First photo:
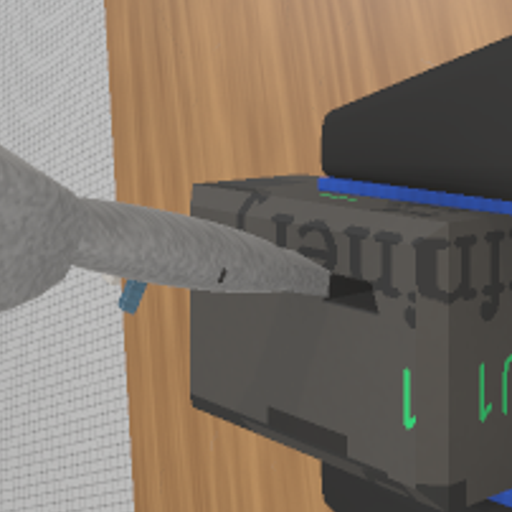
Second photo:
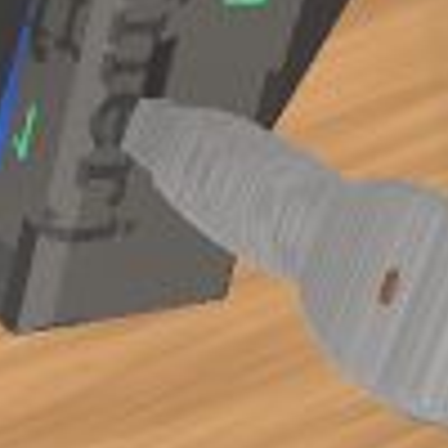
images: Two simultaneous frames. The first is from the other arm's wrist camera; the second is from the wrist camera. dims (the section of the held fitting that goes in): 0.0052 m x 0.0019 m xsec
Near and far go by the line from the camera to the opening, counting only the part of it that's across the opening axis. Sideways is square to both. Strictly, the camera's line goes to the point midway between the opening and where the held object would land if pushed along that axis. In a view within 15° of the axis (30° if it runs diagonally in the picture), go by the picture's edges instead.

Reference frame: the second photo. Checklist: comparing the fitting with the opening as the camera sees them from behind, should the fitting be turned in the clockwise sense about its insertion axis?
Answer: No

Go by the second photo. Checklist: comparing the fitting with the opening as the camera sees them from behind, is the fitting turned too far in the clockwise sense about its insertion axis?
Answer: Yes

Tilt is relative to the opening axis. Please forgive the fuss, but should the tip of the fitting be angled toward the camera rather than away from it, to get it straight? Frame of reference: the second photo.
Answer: Yes

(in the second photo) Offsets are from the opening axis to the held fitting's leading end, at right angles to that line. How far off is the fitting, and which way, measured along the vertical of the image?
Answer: 4.0 mm toward the bottom

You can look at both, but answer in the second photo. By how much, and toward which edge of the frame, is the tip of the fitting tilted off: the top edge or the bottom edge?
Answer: 2° toward the bottom edge

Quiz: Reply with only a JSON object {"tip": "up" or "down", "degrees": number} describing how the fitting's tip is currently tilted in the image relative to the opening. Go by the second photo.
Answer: {"tip": "down", "degrees": 2}

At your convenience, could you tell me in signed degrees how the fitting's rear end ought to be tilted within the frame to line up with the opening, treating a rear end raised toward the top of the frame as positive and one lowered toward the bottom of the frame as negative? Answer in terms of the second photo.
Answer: -2°
